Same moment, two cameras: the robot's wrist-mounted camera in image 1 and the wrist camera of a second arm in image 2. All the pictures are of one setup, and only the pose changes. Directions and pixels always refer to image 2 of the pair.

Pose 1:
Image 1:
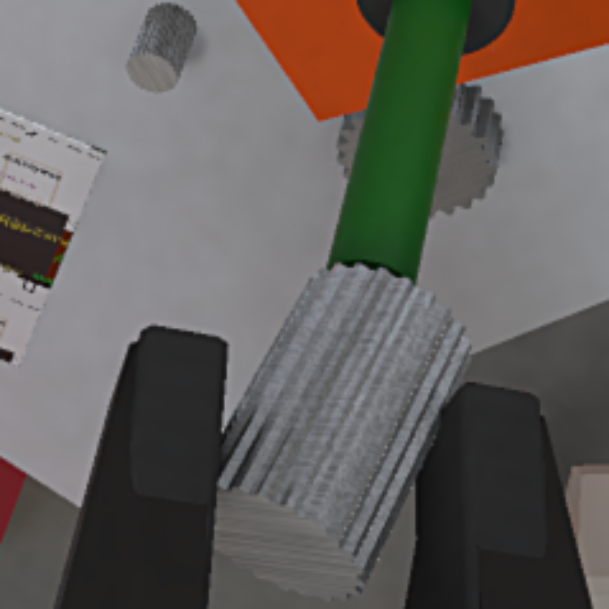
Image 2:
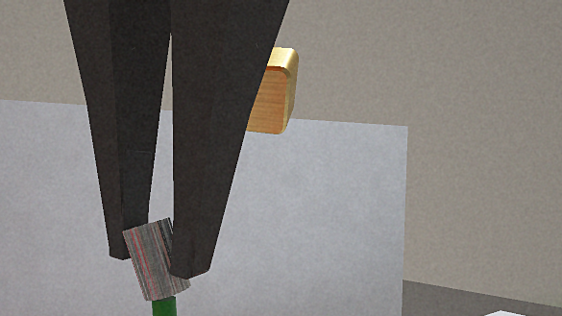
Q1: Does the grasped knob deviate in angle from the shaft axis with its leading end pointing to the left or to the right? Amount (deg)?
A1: Right, 14°

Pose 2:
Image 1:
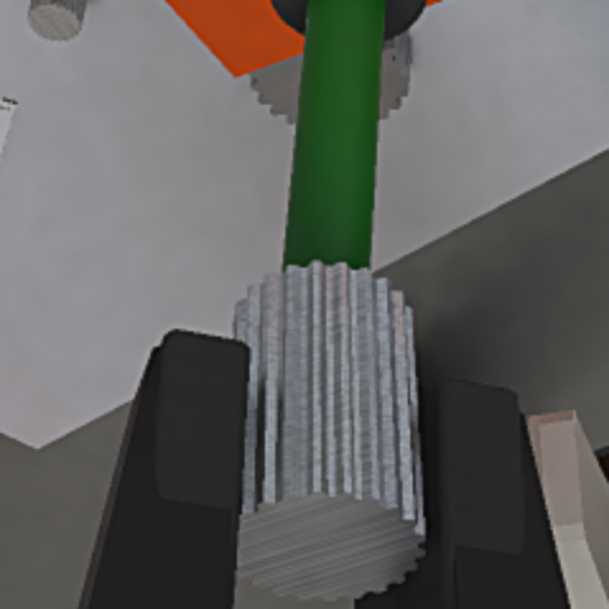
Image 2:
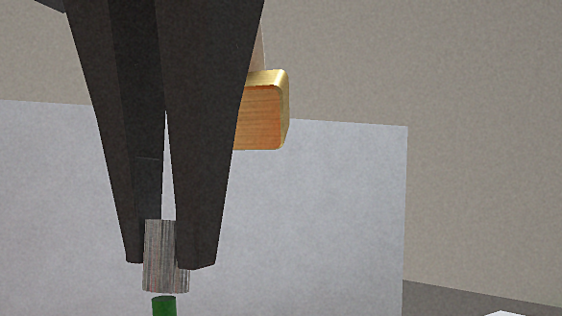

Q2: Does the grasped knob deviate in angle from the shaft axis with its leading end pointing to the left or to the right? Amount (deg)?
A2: Left, 7°

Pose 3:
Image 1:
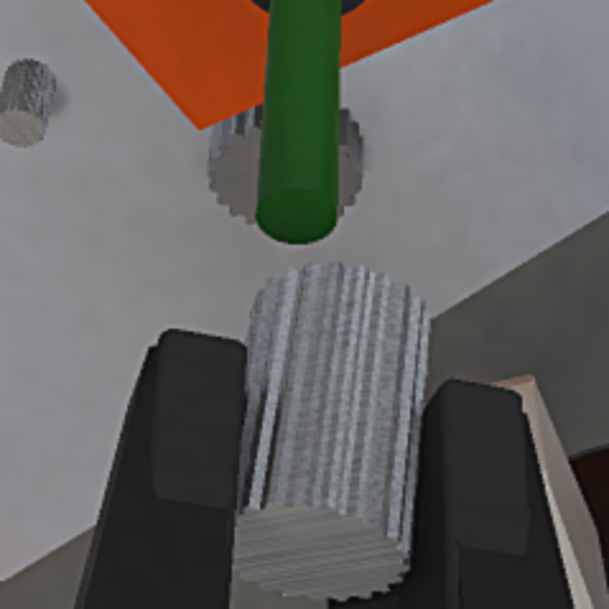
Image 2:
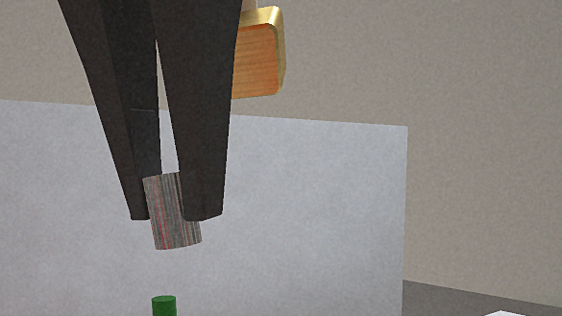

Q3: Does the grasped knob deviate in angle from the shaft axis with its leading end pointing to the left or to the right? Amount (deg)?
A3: Right, 7°

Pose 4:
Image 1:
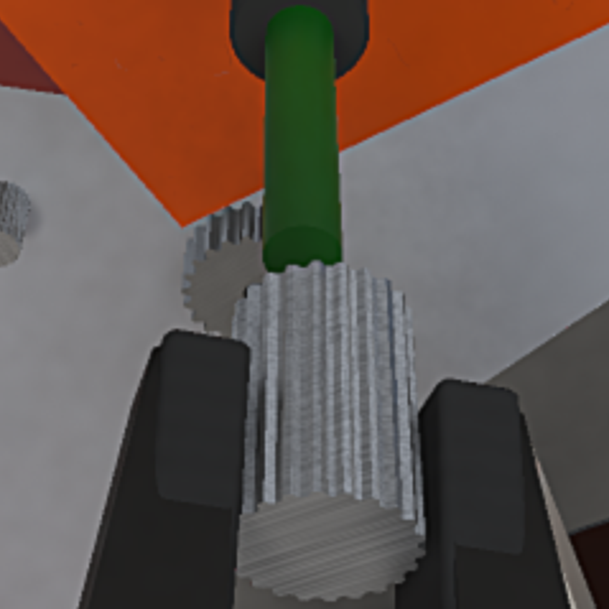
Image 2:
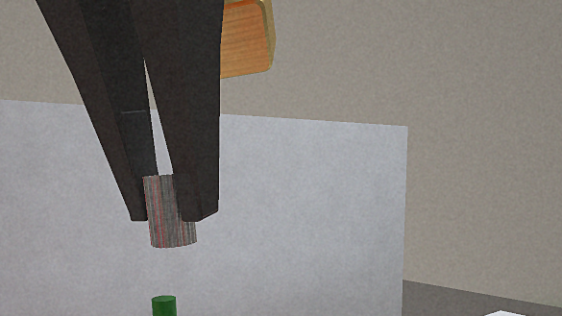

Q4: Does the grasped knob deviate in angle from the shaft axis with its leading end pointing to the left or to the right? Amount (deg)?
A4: Right, 3°

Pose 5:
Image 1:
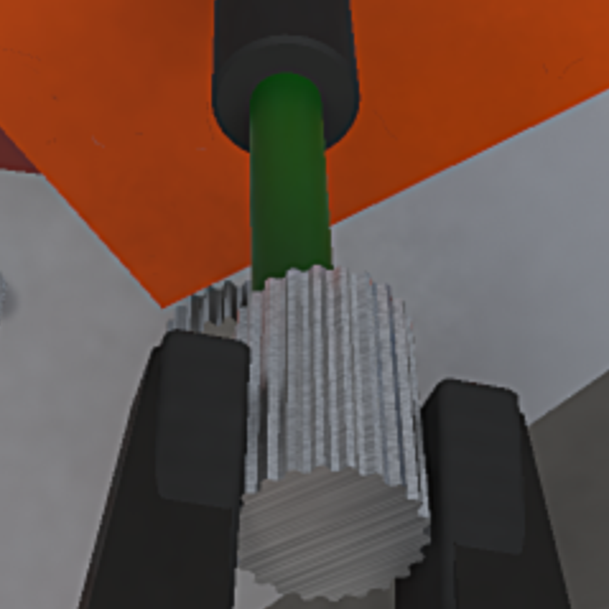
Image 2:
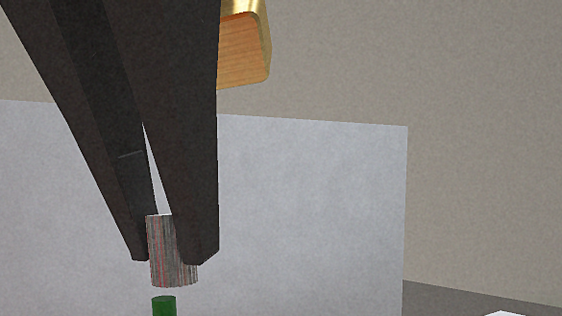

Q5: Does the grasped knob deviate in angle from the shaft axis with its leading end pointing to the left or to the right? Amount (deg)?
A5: Right, 1°

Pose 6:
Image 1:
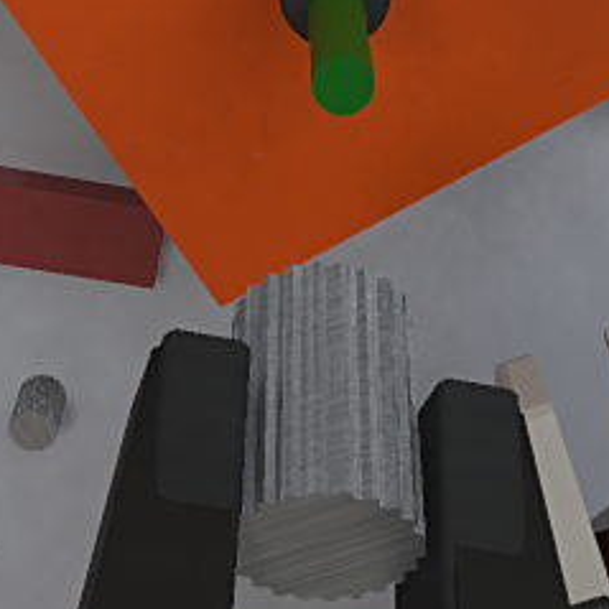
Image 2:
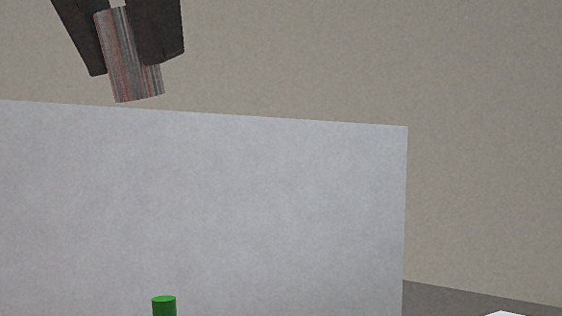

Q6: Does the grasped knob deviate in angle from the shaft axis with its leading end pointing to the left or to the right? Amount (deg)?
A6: Right, 9°
